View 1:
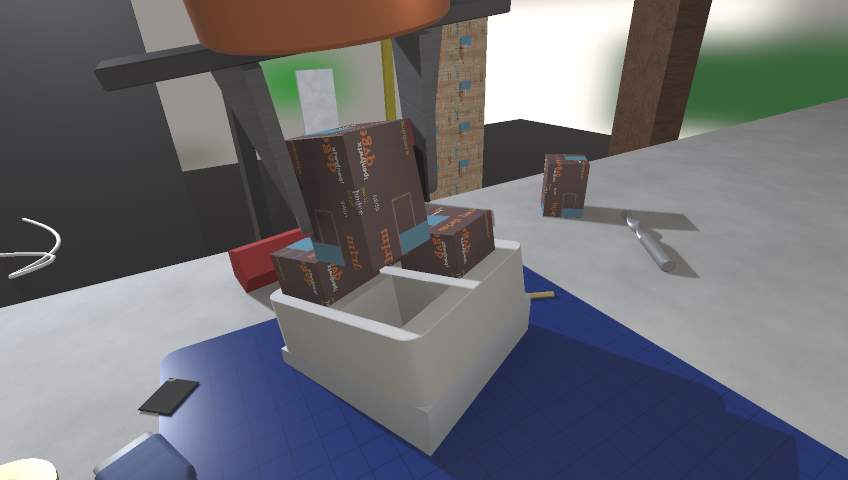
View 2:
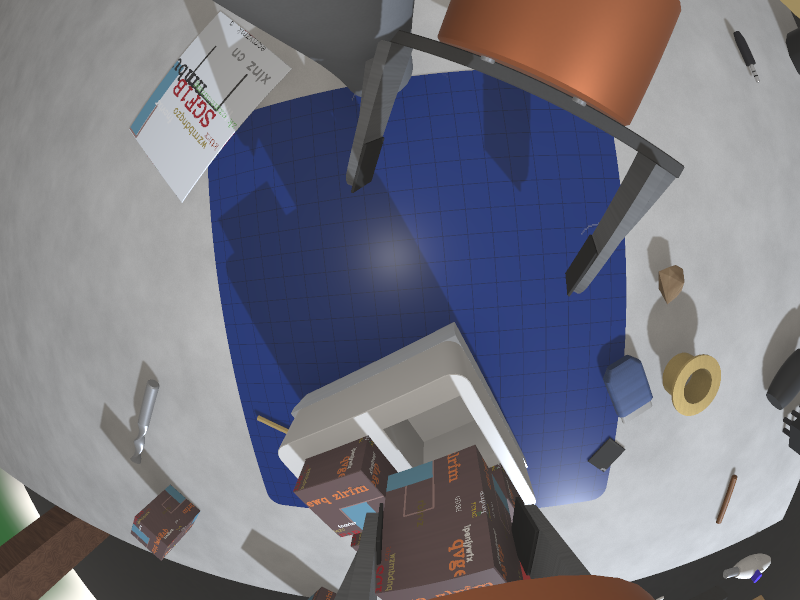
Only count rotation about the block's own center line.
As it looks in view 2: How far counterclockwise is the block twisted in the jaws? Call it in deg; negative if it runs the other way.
28.3
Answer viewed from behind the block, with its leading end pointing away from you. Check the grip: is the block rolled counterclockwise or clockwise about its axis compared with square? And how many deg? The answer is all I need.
counterclockwise, 28.3°
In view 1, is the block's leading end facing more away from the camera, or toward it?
away
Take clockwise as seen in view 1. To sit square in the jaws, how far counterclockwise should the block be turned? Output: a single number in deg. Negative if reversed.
-28.3
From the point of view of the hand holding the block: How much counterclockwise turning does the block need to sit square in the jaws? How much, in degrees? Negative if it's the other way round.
-28.3
